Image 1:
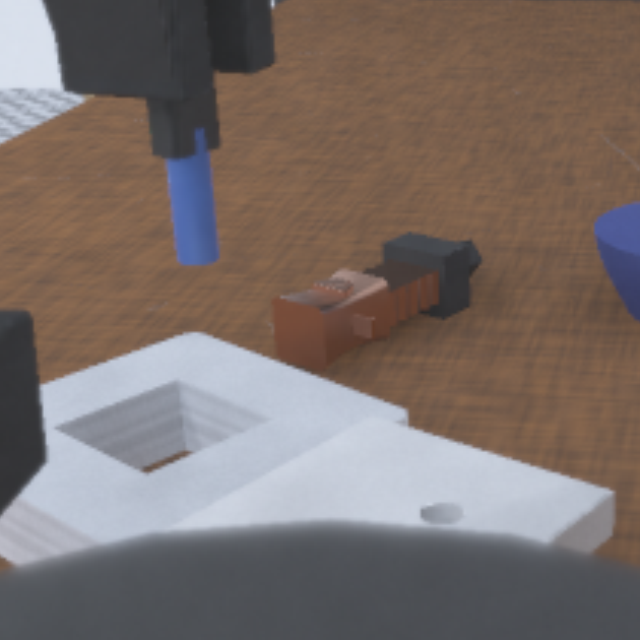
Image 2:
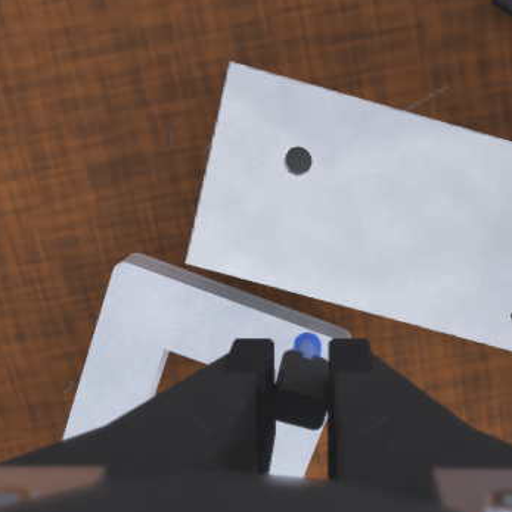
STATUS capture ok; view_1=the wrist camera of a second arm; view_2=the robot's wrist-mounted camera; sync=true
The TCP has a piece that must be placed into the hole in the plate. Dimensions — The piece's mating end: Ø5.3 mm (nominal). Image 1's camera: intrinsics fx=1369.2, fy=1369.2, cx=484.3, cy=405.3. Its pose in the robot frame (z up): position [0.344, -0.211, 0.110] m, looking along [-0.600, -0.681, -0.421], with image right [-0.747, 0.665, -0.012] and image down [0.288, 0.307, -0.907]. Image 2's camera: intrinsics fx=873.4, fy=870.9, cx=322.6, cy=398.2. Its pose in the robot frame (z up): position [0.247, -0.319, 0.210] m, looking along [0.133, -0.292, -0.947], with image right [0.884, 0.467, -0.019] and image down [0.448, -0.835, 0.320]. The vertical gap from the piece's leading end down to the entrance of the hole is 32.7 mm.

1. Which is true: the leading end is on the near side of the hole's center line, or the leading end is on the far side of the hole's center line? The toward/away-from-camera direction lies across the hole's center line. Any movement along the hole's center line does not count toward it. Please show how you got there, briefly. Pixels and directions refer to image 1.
Leading end at (198, 259), hole at (442, 513)
Gap along the axis ≈ 32.7 mm
Pushed straight in, it lands at (222, 486)
Its miss has a component of 43.2 px to the far side
Scale that way ≈ 3.56 px/mm
Offset = 43.2 / 3.56 = 12.1 mm
Final answer: Far side
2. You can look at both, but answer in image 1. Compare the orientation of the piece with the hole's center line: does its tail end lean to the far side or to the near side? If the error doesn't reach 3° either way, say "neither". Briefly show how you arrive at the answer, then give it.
If it were straight, the piece would be seen about 72° from end-on
It's seen about 72° from end-on
Its tail end leans 72 - 72 = 0°
Final answer: neither
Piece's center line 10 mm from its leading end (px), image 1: (190, 182)
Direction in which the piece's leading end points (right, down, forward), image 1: [0.01, 0.91, 0.42]
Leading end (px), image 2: (307, 346)
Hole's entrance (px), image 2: (297, 161)
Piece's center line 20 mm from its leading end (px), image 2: (302, 378)
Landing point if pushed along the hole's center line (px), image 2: (312, 307)
